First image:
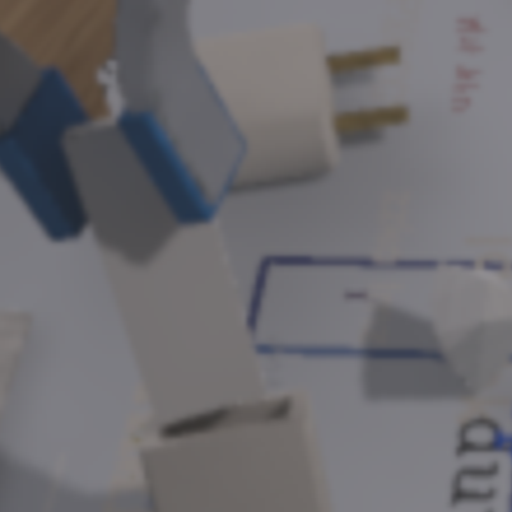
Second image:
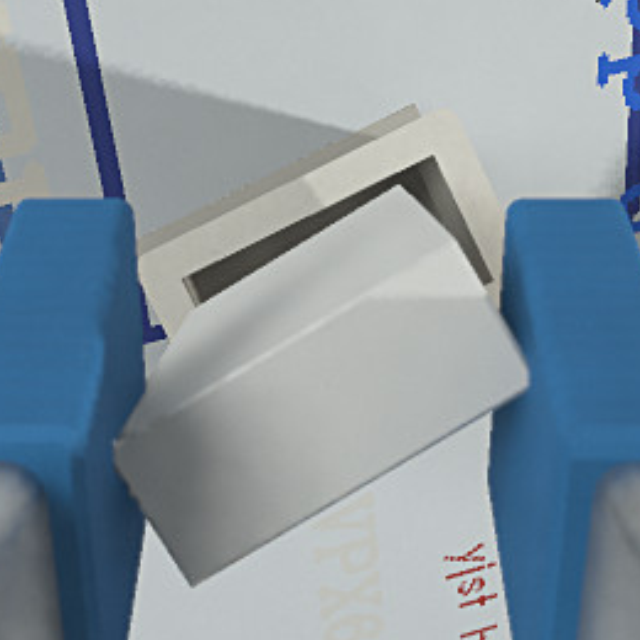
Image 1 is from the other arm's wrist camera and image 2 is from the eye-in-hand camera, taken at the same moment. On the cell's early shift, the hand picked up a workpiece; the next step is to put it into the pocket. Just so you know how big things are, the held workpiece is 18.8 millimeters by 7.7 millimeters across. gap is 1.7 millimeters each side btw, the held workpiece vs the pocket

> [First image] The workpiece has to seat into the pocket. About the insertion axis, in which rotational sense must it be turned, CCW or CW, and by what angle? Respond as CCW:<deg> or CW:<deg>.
CW:5.2
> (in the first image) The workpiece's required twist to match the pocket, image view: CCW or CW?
CW
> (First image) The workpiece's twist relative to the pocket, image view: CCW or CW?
CCW
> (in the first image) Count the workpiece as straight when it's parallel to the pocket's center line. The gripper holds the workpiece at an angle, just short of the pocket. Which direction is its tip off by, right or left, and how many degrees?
Right, 4.5 degrees
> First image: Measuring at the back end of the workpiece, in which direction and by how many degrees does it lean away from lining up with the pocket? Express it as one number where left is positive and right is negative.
+4.5°
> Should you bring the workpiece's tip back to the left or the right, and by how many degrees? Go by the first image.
The left, 4.5°
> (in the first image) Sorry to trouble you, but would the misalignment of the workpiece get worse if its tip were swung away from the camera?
Yes
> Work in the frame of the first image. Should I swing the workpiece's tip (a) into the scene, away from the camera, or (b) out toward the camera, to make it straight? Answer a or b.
b
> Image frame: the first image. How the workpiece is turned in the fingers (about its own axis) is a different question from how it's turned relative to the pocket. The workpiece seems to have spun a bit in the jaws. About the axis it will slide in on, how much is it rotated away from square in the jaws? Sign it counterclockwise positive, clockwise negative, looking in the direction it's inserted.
31.3°
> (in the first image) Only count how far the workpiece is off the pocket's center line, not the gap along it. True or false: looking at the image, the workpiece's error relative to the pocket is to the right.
False
